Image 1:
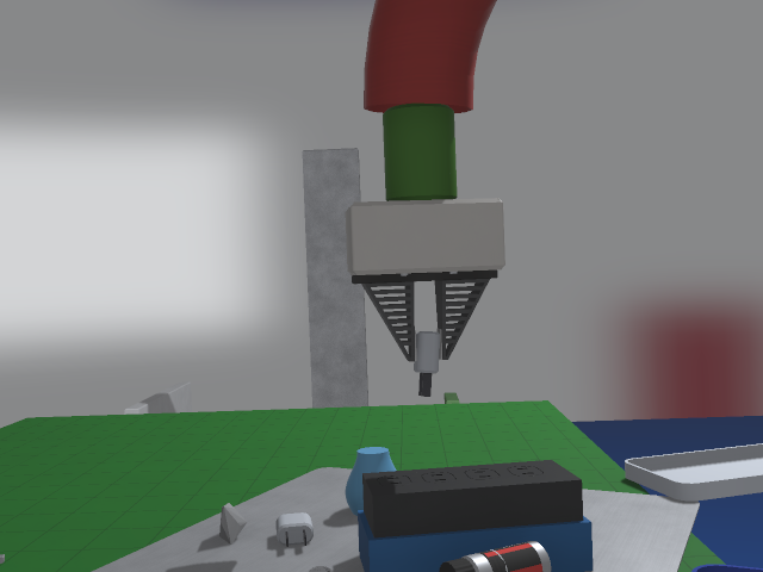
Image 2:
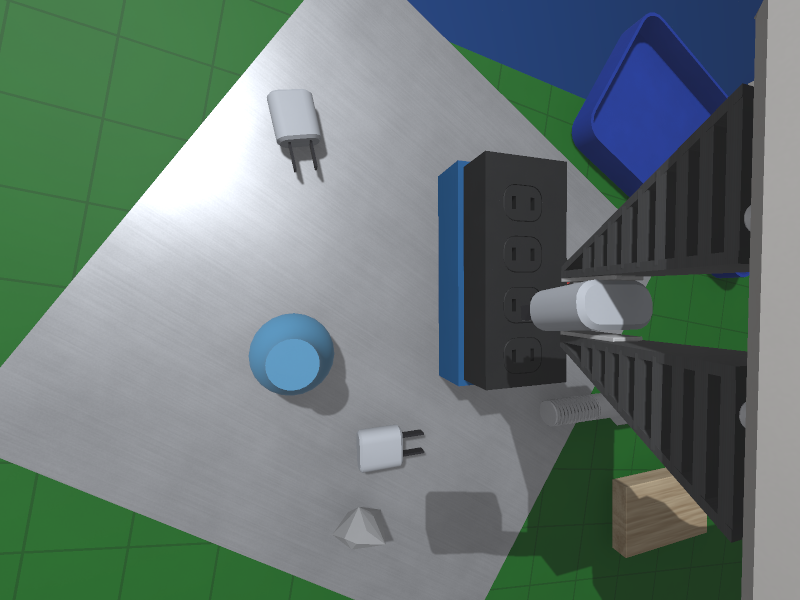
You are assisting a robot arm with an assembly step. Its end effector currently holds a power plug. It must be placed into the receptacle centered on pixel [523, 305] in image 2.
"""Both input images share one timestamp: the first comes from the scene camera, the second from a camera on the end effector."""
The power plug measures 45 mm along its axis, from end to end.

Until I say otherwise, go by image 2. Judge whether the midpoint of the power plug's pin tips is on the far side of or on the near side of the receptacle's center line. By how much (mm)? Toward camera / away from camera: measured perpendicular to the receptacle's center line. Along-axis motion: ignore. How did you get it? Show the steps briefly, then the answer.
Image 2: tip at (535, 313), receptacle at (523, 305)
Image 1: tip at (424, 396), receptacle at (438, 477)
Let g be the gap along the axis, d the offset away from image 2's camera, and s the offset downward in image 2
s ≈ 3.7 mm
In image 2 it looks 5.2 mm out along the axis: 0.6 g + 0.8 d - 0.01 s = 5.2
In image 1 it looks 55.7 mm out along the axis: 0.97 g - 0.25 d - 0.03 s = 55.7
Solving: g = 49.6 mm, d = -30.7 mm
Answer: 30.7 mm to the near side
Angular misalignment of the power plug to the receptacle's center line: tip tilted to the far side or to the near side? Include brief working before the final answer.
If it were straight, the power plug would be seen about 38° from end-on
It's seen about 32° from end-on
Its rear end leans 38 - 32 = 6° to the near side, so its tip points to the far side
Answer: far side
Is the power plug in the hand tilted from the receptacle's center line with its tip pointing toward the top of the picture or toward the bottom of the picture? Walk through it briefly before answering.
Tip at (535, 313)
30 mm back along its center line: (584, 308)
If it were straight, that would be at (593, 317)
The difference has a component of 9.0 px toward the top of the picture
At about 2.9 px/mm, that's 9.0 / 2.9 = 3.1 mm
Its rear end leans asin(3.1 / 30) = 6° that way, so its tip points toward the bottom of the picture
Answer: down
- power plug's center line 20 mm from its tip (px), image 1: (426, 367)
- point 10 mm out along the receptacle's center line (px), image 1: (438, 462)
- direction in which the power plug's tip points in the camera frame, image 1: [-0.06, 0.99, -0.11]
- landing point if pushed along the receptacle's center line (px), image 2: (477, 308)
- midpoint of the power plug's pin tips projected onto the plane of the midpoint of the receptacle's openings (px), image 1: (427, 466)
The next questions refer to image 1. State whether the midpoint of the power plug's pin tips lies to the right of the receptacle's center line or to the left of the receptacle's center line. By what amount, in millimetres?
7.5 mm left
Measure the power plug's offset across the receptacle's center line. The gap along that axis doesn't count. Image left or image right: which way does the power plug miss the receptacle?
Image left
